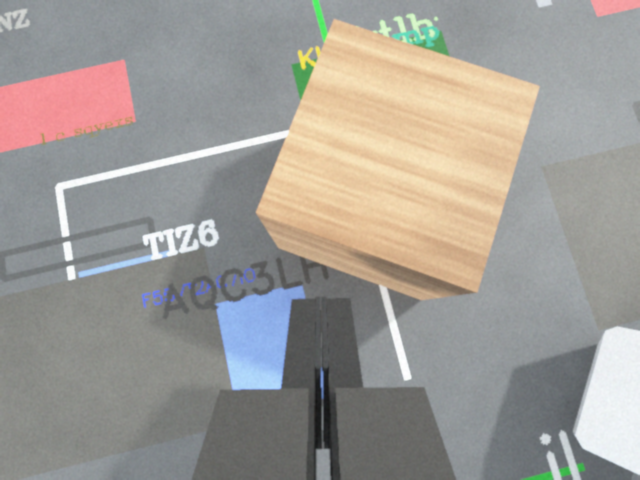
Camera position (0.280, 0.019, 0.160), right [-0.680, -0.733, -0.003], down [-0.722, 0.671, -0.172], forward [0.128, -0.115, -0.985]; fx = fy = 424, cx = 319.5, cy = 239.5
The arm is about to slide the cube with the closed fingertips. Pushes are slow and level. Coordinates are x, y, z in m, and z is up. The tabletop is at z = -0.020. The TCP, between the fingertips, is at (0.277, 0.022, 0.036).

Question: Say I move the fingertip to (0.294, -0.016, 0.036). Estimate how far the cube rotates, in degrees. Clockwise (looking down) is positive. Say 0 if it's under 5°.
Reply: 0

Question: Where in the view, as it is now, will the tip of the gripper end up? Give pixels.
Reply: (373, 200)

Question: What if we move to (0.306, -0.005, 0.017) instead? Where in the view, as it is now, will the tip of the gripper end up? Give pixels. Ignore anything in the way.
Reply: (322, 212)
